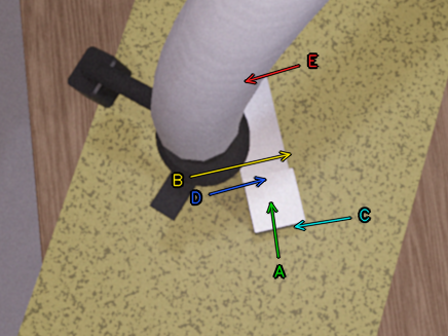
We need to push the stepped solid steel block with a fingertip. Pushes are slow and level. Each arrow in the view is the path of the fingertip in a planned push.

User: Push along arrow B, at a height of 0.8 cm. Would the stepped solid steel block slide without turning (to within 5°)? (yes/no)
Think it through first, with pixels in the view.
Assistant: The push goes from (190, 176) to (289, 154).
In the view, it goes mostly right.
The center of mass is at (266, 177).
The push's line passes above the center of mass.
Pushing right, above the center of mass, turns it clockwise.
Answer: no
